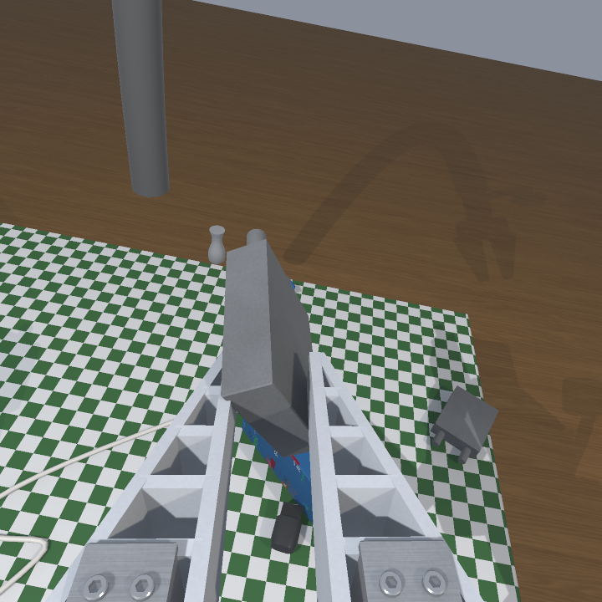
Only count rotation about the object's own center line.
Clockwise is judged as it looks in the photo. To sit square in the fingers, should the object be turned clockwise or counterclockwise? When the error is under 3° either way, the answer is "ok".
clockwise

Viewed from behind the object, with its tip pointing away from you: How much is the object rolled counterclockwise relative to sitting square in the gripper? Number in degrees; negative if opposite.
23
